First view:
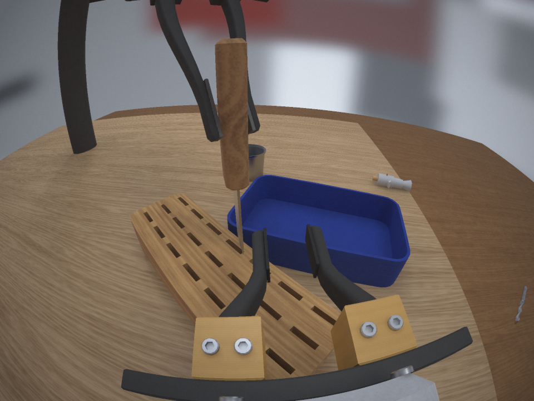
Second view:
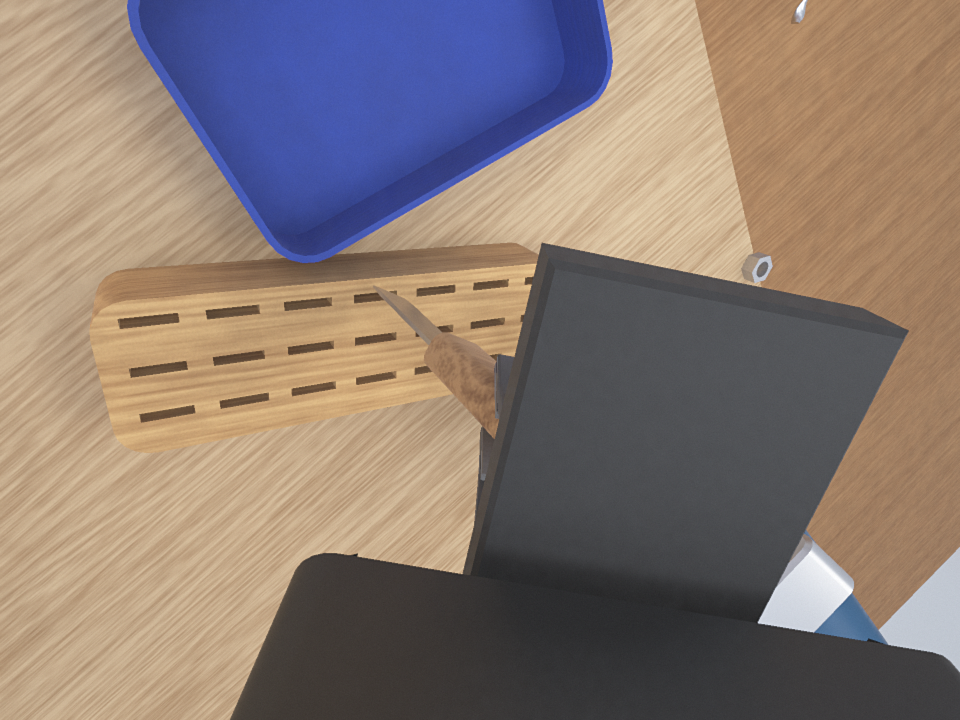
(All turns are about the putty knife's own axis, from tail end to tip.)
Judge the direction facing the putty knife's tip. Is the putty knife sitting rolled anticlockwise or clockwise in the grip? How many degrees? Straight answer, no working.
Anticlockwise, 20.7 degrees
